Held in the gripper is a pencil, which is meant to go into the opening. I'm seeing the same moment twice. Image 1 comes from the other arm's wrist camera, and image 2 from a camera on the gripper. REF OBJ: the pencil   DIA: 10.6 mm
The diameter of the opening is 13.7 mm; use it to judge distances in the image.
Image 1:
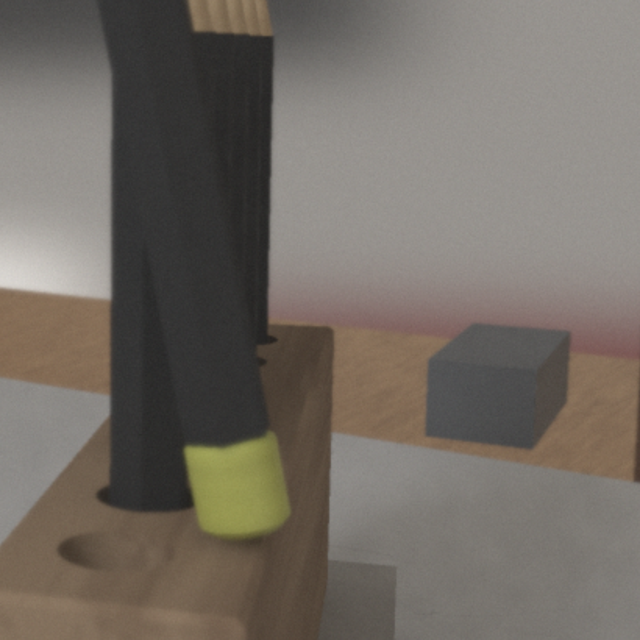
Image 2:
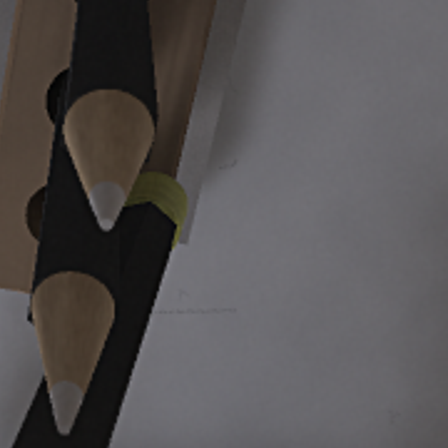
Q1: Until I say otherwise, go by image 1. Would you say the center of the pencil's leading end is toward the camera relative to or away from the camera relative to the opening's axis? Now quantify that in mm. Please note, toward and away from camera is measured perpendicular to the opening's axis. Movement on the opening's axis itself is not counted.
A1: 5.6 mm away
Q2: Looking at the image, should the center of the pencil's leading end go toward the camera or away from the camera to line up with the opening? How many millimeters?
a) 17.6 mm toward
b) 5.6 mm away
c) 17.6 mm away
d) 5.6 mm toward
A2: d
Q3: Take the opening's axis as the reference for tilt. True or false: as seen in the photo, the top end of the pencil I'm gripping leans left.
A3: True
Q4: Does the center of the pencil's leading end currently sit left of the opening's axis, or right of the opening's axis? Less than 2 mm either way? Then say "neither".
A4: right
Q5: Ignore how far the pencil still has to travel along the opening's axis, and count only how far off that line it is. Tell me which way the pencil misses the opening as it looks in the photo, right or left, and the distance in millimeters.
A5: Right, 15.0 millimeters
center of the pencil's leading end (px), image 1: [246, 525]
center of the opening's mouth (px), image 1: [115, 550]
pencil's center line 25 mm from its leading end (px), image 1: [205, 321]
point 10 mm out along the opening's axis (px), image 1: [116, 468]
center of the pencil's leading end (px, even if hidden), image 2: [156, 198]
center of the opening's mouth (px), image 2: [65, 217]
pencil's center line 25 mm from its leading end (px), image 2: [127, 275]
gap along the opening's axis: 1.9 mm
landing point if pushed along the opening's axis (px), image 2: [156, 193]
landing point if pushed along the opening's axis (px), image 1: [245, 541]
